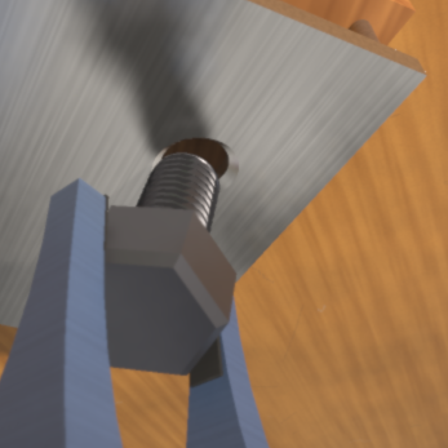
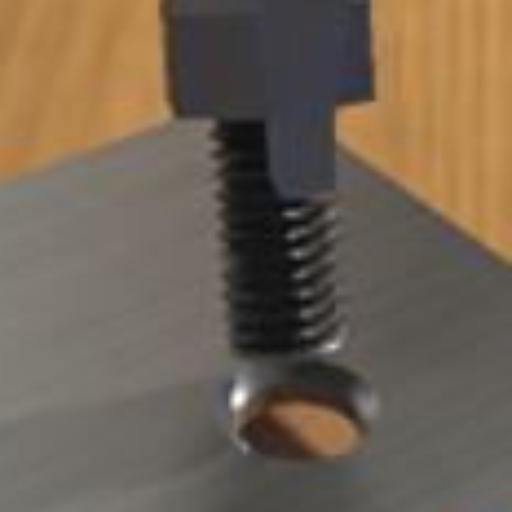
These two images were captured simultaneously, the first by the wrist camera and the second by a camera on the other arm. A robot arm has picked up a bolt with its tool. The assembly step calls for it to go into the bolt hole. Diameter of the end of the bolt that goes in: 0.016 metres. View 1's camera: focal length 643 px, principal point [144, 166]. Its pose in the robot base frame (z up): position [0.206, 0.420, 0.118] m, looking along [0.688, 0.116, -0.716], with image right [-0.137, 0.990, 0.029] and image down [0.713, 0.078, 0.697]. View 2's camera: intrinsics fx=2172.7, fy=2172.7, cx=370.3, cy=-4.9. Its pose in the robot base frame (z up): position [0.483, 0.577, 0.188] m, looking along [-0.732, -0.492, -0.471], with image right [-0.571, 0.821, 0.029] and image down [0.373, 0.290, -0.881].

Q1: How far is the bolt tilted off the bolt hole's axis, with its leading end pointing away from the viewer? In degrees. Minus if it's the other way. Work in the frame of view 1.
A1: 18
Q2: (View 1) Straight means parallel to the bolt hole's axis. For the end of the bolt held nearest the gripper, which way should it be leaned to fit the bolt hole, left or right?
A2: right
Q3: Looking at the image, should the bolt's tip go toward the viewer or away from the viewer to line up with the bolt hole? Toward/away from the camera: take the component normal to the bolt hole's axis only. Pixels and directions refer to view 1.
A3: away
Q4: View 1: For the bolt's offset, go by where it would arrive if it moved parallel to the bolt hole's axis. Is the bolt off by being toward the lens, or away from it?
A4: Toward the lens, 3 mm.
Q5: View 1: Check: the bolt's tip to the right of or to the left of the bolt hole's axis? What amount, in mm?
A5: 3 mm left
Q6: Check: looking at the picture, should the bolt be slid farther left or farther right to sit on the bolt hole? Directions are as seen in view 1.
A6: Farther right
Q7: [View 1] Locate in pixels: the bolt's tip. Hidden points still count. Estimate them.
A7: [184, 183]
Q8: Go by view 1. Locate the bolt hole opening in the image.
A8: [195, 170]
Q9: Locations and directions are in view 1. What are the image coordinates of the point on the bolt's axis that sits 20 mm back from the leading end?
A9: [168, 232]
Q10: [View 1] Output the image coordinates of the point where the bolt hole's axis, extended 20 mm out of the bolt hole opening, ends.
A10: [203, 236]
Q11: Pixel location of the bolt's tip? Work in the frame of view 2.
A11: [287, 347]
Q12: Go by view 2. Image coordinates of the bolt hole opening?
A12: [298, 407]
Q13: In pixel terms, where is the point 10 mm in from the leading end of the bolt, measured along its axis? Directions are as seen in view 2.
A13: [281, 270]
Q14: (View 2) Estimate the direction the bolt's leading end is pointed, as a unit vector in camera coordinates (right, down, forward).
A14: [0.07, 0.99, 0.13]
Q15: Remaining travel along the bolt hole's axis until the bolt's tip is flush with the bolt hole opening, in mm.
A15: 7 mm
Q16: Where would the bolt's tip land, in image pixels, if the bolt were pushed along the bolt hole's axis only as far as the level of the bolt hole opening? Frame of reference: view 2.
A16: [286, 389]
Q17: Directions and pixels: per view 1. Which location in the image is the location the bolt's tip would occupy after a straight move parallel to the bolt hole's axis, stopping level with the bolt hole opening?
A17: [182, 162]
